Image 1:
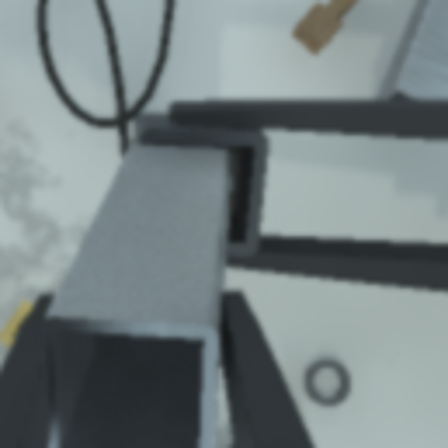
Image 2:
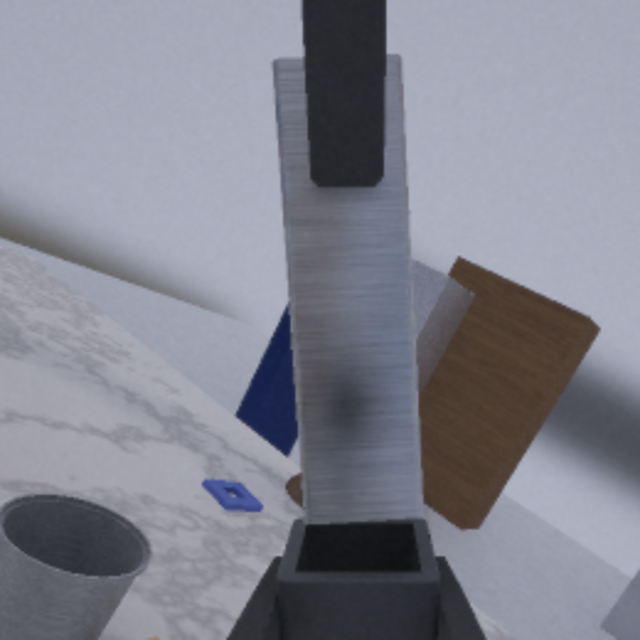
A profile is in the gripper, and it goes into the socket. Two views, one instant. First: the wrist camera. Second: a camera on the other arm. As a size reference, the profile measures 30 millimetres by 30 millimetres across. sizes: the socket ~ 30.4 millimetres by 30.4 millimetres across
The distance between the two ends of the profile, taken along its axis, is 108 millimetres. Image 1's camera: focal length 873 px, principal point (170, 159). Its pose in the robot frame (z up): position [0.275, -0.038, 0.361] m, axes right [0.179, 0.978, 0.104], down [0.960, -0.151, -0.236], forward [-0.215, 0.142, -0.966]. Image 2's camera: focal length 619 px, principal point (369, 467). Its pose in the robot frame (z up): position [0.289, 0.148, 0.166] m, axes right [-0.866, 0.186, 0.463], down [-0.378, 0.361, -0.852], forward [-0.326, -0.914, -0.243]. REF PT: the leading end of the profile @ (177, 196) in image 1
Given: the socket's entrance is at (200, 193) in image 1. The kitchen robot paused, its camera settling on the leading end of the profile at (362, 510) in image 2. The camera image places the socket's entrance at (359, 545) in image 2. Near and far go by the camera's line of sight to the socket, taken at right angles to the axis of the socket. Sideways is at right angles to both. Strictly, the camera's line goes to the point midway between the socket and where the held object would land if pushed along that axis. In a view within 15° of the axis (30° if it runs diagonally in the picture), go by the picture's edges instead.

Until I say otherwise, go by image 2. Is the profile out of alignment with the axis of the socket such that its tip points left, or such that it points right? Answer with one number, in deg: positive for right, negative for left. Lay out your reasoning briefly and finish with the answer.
Tip at (362, 510)
50 mm back along its center line: (351, 322)
If it were straight, that would be at (361, 321)
The difference has a component of 10.7 px left
At about 3.93 px/mm, that's 10.7 / 3.93 = 2.7 mm
Its back end leans asin(2.7 / 50) = 3° that way, so its tip points right
Final answer: 3
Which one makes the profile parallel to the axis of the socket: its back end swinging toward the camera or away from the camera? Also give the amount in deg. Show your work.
If it were straight, the profile would be seen about 68° from end-on
It's seen about 79° from end-on
Its back end leans 79 - 68 = 11° away from the camera, so its tip points toward the camera
Final answer: Toward, 11°
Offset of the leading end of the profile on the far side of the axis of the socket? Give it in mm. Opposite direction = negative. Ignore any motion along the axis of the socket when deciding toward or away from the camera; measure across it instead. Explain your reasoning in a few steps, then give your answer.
Image 2: tip at (362, 510), socket at (359, 545)
Image 1: tip at (177, 196), socket at (200, 193)
Let g be the gap along the axis, d the offset away from image 2's camera, and s the offset to the right in image 2
s ≈ 0.9 mm
In image 2 it looks 9.4 mm out along the axis: 0.91 g + 0.42 d = 9.4
In image 1 it looks -6.3 mm across the axis (right is positive): -0.86 d + 0.51 s = -6.3
Solving: g = 6.7 mm, d = 7.9 mm
Final answer: 7.9
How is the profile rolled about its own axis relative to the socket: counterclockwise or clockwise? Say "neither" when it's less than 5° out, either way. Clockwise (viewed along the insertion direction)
neither
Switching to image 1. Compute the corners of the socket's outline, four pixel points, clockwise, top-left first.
(153, 141), (255, 146), (245, 243), (146, 240)
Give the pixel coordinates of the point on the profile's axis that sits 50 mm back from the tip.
(161, 265)
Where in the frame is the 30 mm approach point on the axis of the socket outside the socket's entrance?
(217, 225)
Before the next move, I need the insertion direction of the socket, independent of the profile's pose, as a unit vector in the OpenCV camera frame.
[-0.11, -0.24, 0.96]
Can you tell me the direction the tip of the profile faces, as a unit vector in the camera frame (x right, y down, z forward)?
[0.09, -0.28, 0.95]
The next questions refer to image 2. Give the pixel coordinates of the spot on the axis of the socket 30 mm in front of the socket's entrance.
(358, 434)
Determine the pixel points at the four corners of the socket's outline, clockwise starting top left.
(307, 522), (413, 522), (421, 572), (294, 572)
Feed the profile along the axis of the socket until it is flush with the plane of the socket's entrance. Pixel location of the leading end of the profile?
(362, 533)
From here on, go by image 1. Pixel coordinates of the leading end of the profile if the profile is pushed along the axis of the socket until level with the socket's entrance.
(175, 190)
